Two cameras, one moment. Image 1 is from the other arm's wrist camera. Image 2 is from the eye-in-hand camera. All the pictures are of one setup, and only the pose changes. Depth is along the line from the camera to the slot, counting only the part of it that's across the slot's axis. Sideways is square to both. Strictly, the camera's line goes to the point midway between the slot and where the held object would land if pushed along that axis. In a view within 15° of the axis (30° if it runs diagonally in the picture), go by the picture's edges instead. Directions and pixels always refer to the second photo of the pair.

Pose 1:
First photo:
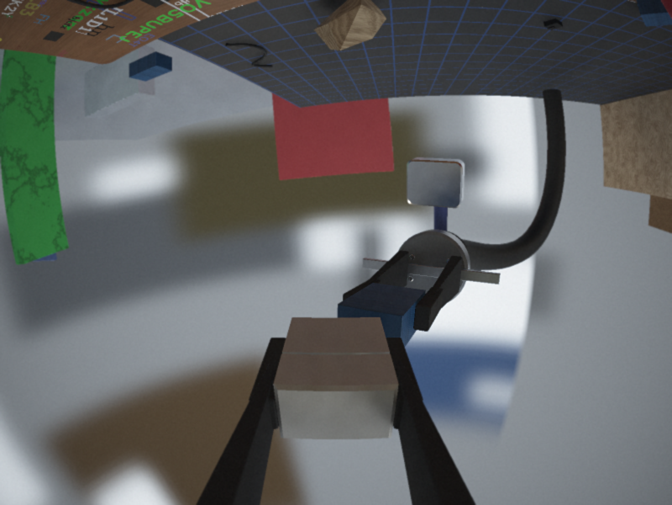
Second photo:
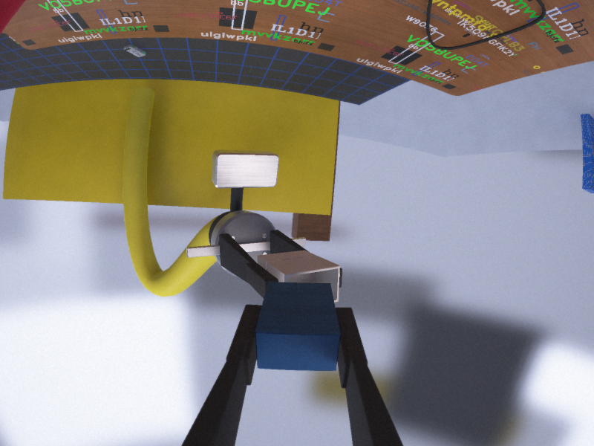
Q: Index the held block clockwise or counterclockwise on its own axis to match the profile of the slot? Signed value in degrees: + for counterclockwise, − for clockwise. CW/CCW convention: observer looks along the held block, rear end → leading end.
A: 0
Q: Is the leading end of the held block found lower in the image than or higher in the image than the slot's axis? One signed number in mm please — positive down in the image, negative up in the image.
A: 9.4
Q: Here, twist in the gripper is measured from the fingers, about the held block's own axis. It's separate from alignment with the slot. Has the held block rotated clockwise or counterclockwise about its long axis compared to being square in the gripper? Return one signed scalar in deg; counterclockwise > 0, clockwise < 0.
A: 0
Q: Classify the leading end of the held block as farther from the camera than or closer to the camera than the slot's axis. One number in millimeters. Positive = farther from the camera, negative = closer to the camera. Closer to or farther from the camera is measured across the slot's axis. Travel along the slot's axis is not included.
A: -12.1
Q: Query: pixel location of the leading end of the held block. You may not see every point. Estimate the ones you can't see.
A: [298, 298]
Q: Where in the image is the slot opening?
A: [313, 289]

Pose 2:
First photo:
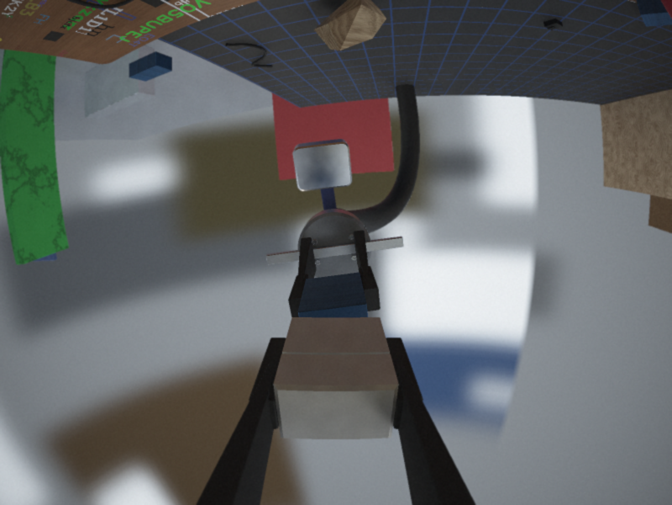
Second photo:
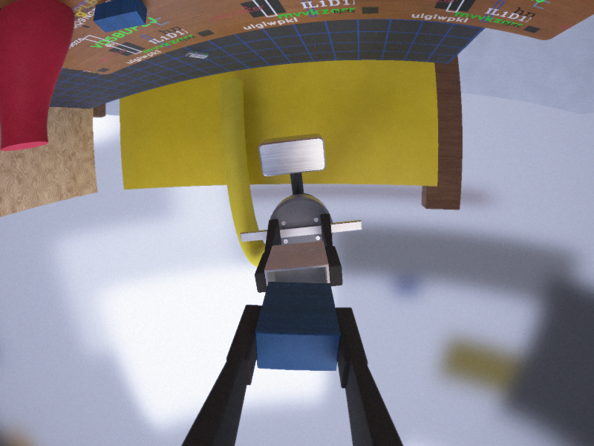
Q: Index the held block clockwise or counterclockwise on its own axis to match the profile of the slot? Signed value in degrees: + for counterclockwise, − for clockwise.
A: 8
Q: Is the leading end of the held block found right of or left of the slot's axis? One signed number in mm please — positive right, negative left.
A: 0.6
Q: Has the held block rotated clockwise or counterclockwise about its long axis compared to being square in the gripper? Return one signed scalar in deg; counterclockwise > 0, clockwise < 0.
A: 0
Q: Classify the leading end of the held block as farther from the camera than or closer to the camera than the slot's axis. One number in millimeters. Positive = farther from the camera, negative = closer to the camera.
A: 0.1
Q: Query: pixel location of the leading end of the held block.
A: [298, 298]
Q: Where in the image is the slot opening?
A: [298, 286]

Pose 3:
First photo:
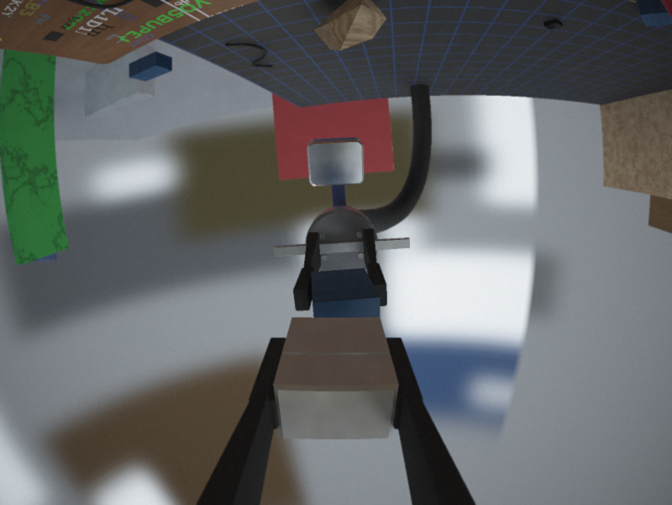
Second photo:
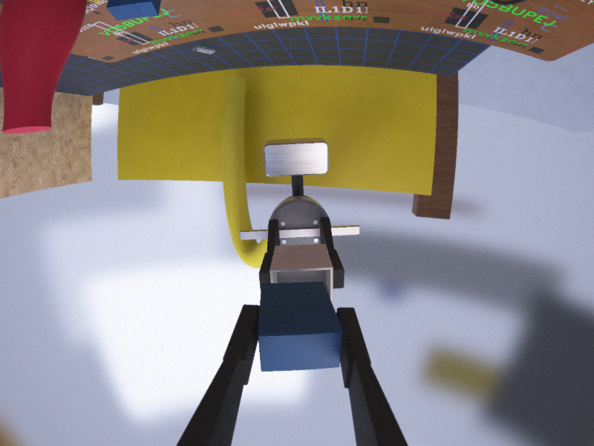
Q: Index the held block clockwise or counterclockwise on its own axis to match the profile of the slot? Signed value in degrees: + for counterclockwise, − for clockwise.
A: 3
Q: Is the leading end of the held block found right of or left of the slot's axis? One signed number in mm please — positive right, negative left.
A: -5.8
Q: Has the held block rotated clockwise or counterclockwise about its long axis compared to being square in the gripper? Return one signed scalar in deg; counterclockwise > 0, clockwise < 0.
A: 1
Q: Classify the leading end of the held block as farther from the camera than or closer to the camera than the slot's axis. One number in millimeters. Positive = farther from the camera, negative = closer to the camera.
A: -2.4
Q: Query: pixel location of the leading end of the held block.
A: [292, 298]
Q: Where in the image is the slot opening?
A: [302, 286]
